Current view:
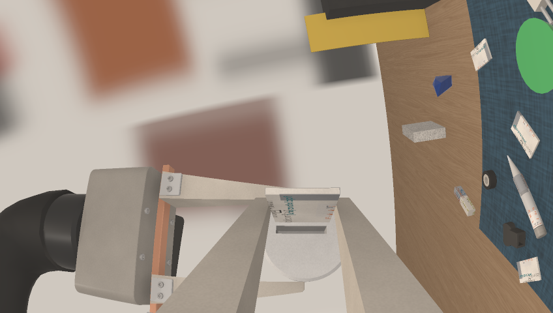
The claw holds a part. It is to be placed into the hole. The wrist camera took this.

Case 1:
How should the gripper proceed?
Move the part 1.1 mm toward the bottom of the picture. Then guide it straight in.
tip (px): (302, 219)
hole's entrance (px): (301, 229)
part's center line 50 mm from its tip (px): (302, 191)
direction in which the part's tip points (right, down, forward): [0.08, 0.41, 0.91]
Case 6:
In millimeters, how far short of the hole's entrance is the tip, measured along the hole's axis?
Hard to tell from nearly end-on: about 18 to 39 mm. A side view would settle it.
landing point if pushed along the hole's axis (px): (301, 228)
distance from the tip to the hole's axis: 1.2 mm
